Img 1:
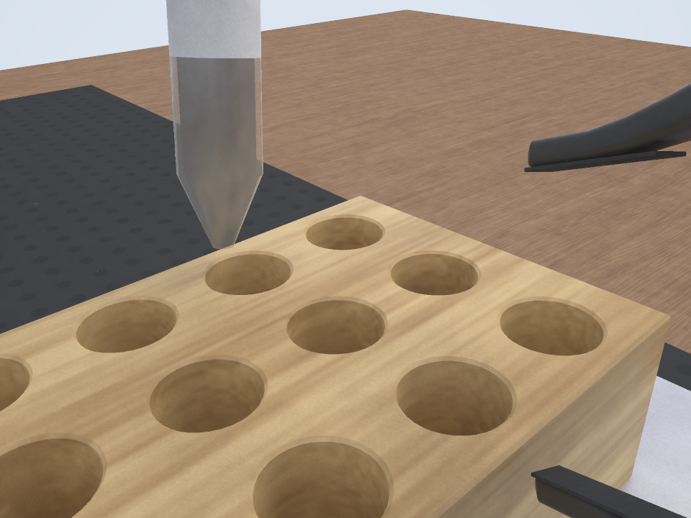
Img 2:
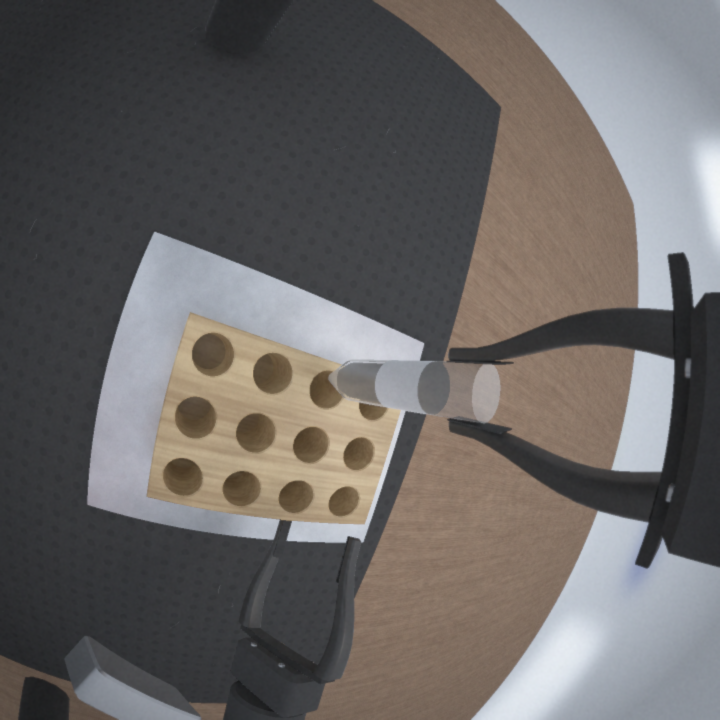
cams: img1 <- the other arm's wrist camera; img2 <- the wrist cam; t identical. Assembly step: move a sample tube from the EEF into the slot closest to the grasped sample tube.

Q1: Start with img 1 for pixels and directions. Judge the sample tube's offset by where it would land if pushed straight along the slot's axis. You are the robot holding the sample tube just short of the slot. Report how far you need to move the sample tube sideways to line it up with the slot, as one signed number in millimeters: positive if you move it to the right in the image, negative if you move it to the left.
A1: +7.4 mm
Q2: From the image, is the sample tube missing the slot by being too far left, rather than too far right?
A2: Yes
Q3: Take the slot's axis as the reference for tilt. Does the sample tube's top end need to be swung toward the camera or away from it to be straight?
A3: The top end needs to be swung toward the camera.
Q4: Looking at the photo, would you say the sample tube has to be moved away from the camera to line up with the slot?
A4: No
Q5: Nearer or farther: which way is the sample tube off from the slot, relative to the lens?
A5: Farther
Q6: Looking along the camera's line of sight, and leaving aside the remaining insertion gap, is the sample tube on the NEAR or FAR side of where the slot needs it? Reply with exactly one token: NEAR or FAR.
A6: FAR
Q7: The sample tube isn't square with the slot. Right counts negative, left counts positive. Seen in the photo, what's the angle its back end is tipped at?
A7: -4.3°
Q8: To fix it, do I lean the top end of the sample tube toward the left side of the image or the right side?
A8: Left side
